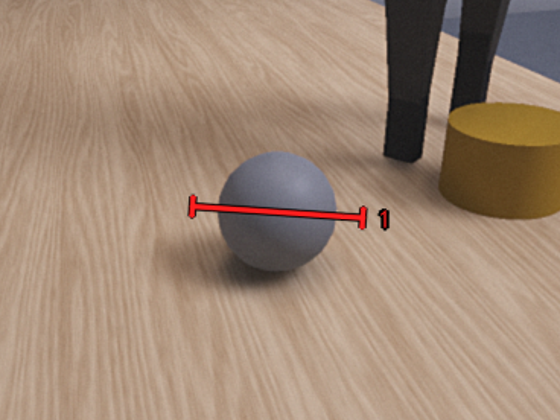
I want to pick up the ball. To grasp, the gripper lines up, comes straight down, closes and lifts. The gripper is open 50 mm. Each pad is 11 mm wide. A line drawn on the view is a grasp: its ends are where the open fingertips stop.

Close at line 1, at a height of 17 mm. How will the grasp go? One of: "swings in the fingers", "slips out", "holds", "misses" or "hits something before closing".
holds
